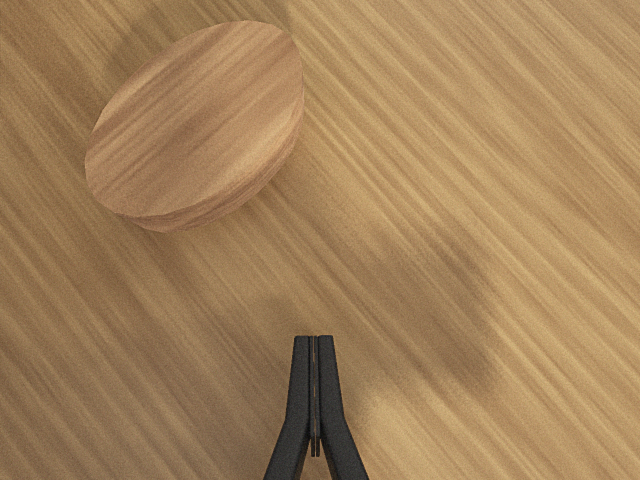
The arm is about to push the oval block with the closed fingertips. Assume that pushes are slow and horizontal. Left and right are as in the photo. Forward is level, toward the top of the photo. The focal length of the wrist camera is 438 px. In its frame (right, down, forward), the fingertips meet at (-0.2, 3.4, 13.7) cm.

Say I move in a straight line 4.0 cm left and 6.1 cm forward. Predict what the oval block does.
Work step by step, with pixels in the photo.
The push goes from (313, 348) to (196, 161).
In the photo, it goes mostly up.
The center of mass is at (205, 131). Projected to the push's height, it's at (209, 136).
The push's line passes left of the center of mass.
Pushing up, left of the center of mass, turns it clockwise.
Answer: It slides, and turns clockwise by about 20° (seen from above).

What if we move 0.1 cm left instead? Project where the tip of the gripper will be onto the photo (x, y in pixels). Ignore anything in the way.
(310, 348)

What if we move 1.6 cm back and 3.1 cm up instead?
(313, 428)
